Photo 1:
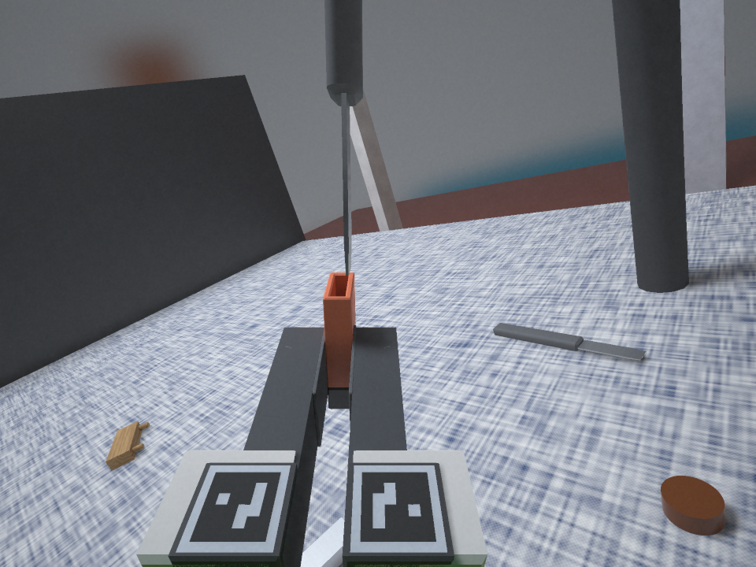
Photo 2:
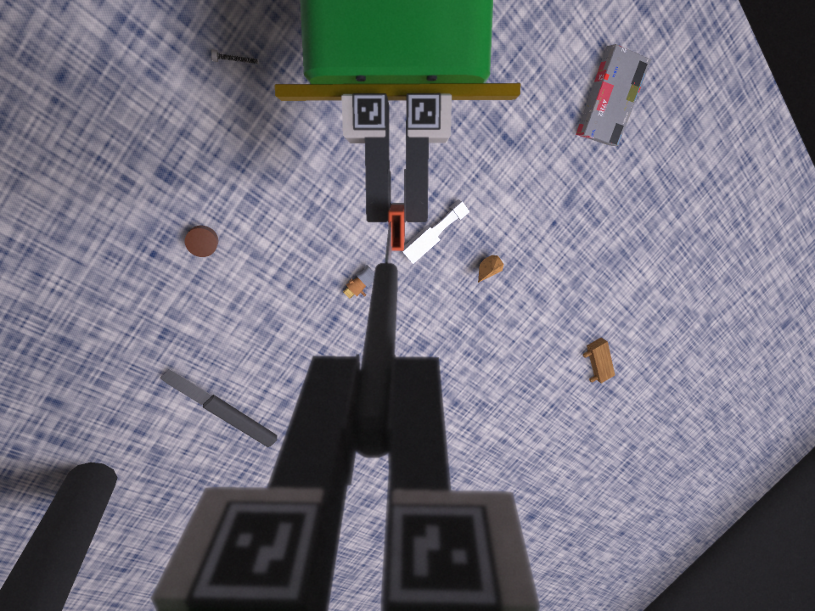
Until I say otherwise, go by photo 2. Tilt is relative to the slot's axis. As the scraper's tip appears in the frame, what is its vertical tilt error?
Tip tilted up

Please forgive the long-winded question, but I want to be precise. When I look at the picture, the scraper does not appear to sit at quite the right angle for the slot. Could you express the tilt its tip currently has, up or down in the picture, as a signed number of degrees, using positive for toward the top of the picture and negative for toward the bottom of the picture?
+12°

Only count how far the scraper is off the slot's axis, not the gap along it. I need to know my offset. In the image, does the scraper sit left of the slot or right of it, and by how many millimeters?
Left of it, 2.6 mm

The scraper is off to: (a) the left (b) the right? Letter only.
a

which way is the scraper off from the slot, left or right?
left
